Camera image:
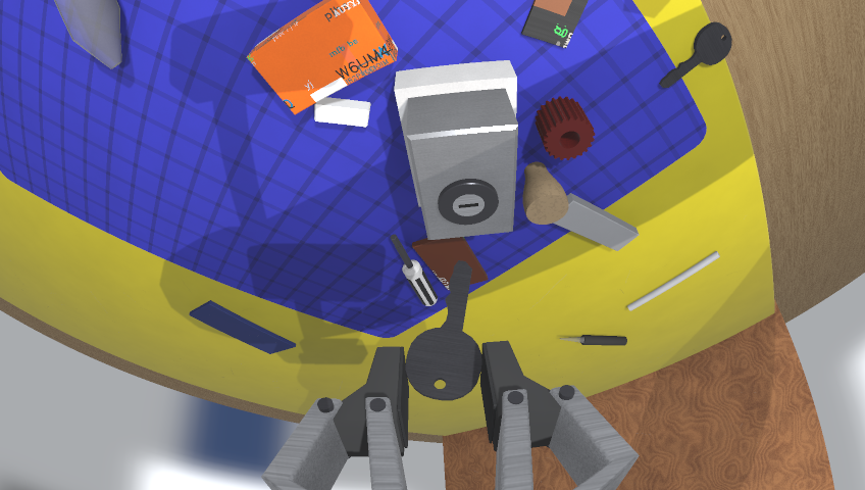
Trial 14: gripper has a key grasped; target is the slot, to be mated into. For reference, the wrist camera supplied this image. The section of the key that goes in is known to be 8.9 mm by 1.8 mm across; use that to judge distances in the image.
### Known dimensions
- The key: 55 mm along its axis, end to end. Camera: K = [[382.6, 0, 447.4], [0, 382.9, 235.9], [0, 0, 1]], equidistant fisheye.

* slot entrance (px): [468, 205]
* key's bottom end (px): [461, 262]
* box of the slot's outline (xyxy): [458, 202, 478, 208]
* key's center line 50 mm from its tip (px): [439, 385]
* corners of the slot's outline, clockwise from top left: [458, 205], [478, 202], [478, 206], [458, 208]
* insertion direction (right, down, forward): [-0.06, -0.78, 0.62]
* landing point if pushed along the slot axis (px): [455, 198]
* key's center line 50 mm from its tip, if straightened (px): [473, 385]
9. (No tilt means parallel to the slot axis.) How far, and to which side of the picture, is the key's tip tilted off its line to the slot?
13° to the right
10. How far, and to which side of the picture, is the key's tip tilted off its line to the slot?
13° to the right
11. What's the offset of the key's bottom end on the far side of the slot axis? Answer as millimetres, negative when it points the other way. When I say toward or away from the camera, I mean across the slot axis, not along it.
-6
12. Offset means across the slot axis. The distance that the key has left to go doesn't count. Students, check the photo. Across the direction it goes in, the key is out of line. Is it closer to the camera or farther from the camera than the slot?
Closer
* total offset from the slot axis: 8 mm
